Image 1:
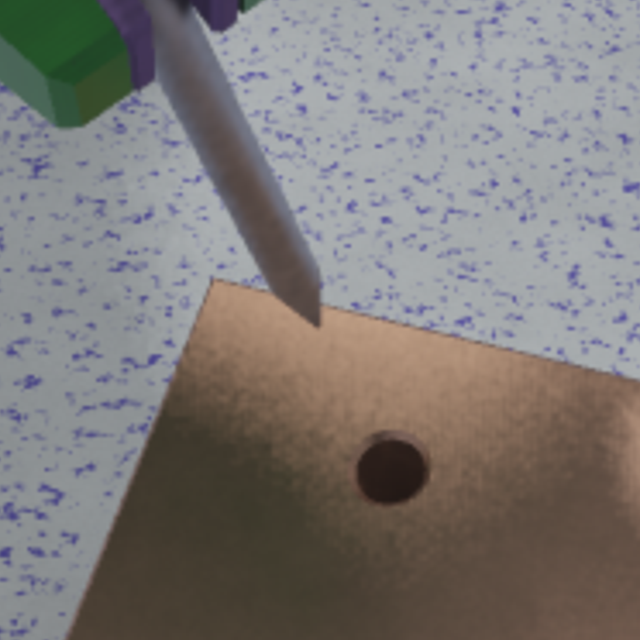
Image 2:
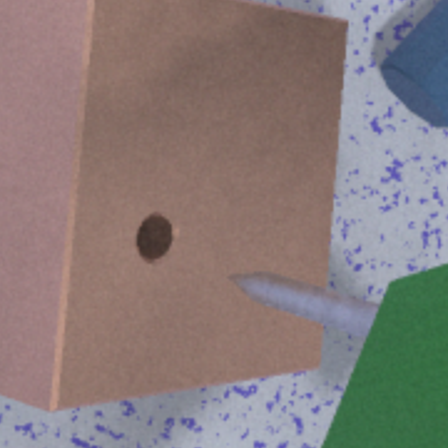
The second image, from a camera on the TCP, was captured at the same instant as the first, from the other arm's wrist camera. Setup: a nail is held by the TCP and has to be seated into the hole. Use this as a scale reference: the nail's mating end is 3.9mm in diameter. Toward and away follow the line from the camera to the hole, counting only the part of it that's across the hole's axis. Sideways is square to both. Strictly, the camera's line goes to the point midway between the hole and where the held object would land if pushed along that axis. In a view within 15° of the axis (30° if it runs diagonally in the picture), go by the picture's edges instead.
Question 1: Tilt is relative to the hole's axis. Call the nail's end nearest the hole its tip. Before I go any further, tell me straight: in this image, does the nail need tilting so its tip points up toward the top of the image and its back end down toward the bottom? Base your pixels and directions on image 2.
No
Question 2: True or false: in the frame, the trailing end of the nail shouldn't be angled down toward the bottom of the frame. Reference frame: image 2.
True
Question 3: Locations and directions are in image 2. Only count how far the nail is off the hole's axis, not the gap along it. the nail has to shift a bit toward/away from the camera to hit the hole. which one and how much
away, 1.7 mm
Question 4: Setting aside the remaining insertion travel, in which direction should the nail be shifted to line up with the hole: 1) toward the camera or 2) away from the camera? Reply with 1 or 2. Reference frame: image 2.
2
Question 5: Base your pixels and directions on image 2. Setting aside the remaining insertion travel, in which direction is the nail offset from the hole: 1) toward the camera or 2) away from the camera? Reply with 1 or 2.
1
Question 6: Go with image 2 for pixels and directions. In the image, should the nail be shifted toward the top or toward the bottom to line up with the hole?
Toward the top
